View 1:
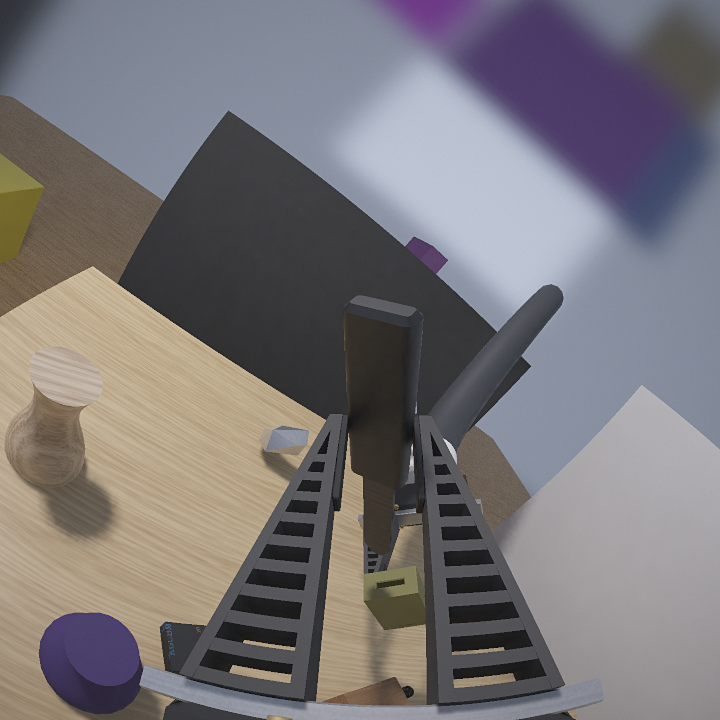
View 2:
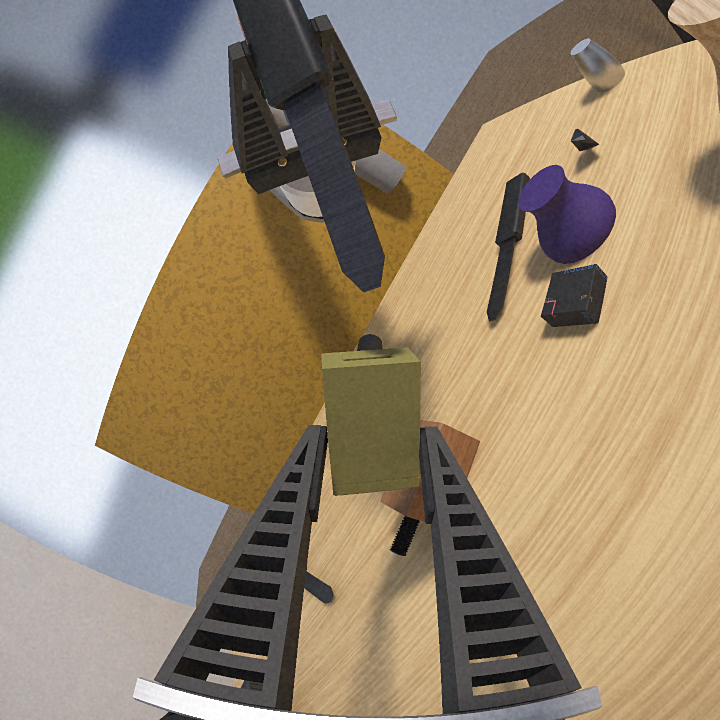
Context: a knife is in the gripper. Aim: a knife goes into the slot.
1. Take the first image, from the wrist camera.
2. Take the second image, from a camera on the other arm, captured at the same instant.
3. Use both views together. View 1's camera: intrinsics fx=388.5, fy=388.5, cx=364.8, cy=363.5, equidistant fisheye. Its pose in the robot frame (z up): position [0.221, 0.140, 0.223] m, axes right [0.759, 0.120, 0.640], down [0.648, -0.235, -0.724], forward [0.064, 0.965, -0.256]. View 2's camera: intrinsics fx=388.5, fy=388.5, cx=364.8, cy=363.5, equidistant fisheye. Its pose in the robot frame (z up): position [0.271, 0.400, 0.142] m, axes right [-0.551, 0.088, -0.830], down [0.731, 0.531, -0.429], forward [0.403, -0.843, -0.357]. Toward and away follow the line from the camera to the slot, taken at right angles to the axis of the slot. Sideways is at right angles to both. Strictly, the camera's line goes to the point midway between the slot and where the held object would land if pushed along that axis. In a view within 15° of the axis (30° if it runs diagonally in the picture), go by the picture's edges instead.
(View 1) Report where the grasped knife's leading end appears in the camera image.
[377, 552]

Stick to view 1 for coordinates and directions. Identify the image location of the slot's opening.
[389, 583]

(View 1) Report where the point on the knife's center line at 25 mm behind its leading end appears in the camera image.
[377, 529]

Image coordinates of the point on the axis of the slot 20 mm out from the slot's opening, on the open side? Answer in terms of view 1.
[380, 565]

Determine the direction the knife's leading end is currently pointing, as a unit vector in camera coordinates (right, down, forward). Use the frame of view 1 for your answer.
[0.01, 0.81, 0.58]

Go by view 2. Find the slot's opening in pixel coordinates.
[368, 357]

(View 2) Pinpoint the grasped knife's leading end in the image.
[372, 289]

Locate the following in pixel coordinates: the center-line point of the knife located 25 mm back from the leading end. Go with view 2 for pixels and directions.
[344, 210]

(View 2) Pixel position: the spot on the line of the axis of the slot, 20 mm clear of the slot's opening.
[365, 295]

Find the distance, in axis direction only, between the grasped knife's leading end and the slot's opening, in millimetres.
22.2

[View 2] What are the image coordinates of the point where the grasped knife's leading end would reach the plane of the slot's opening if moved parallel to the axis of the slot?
[374, 363]

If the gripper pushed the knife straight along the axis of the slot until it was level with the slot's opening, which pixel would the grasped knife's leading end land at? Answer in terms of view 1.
[387, 573]

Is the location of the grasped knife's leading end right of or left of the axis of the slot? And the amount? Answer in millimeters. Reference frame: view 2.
1.9 mm right

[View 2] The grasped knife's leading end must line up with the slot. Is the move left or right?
Left

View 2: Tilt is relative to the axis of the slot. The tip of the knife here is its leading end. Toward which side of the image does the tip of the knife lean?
Right

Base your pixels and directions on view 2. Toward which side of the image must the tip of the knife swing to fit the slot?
Left

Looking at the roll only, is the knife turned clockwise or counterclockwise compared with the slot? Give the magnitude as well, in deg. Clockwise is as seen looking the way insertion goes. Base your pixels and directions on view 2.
29° clockwise

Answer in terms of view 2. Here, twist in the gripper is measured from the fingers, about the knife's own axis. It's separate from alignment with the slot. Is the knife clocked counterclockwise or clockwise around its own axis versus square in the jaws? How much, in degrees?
26° clockwise

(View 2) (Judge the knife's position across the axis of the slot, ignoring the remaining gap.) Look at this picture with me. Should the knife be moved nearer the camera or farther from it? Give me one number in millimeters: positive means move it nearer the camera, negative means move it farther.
-6.7 mm

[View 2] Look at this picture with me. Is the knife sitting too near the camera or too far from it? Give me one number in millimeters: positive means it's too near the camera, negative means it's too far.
+6.7 mm

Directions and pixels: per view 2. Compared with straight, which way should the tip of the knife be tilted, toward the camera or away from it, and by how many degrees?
Away from the camera, 6°

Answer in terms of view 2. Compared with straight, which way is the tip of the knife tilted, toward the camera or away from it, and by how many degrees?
Toward the camera, 6°

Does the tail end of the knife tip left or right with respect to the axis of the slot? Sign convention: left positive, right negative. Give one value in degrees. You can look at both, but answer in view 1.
-12

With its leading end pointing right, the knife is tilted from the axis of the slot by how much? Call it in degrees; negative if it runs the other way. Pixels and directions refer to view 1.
-12
